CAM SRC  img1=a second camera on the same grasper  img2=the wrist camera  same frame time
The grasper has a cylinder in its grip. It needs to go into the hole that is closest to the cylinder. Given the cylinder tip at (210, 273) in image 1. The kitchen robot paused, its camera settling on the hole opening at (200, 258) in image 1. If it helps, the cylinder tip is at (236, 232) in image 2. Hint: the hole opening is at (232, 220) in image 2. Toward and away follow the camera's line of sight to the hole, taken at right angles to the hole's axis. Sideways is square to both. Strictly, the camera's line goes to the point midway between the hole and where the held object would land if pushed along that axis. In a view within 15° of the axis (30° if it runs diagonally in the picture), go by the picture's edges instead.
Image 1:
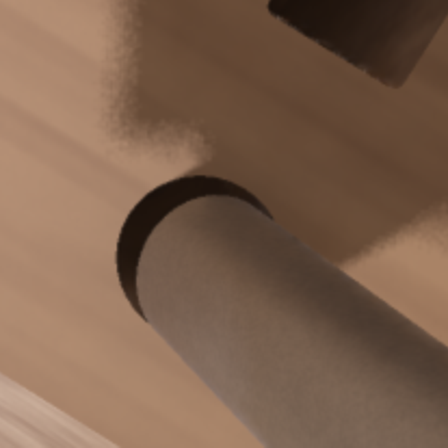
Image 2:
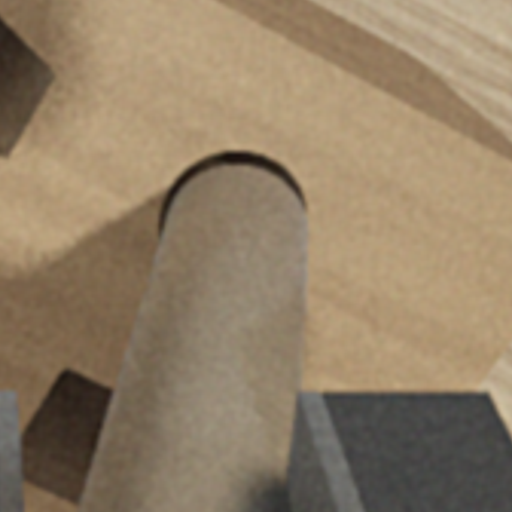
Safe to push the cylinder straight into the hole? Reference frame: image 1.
Not yet. Swing the cylinder's tail end 11° left and 10° towards the camera, pivoting on its tip. Then slide it straight in.
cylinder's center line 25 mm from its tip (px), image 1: (367, 411)
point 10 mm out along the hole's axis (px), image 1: (224, 300)
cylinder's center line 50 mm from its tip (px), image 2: (197, 457)
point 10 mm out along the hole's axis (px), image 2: (251, 256)
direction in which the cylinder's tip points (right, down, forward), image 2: [0.24, -0.31, 0.92]
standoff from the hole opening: 3.5 mm
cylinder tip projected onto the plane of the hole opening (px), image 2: (230, 220)
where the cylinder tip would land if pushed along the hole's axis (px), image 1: (202, 259)
